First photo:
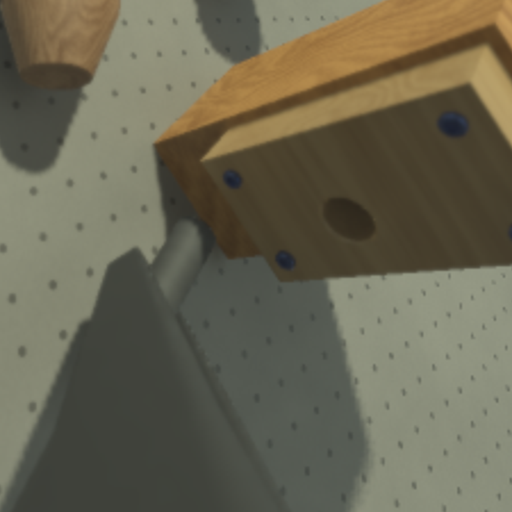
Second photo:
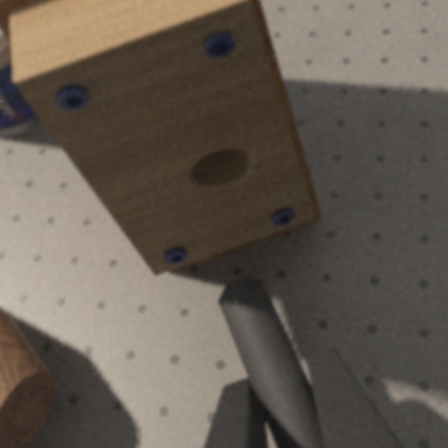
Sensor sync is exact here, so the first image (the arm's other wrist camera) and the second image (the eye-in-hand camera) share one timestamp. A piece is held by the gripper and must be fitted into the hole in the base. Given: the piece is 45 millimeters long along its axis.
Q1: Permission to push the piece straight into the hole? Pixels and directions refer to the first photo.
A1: No. Swing the piece's rear end 6.0° left and 3.4° towards the camera, pivoting on its tip. Shift the piece 22 mm right and 25 mm towards the camera. Then slide it straight in.
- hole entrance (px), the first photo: (347, 221)
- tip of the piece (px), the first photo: (198, 228)
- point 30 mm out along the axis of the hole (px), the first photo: (280, 345)
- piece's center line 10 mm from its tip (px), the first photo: (178, 263)
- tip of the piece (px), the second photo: (239, 288)
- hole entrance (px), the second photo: (222, 170)
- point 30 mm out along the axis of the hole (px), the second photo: (278, 356)
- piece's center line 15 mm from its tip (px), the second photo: (271, 363)
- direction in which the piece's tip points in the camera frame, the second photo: [-0.36, -0.64, 0.68]
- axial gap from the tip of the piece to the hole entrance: 4 mm
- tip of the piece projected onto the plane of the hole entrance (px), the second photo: (234, 271)
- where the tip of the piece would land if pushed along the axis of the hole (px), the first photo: (206, 218)
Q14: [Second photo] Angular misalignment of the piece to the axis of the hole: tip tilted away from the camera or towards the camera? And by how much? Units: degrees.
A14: 0.9° away
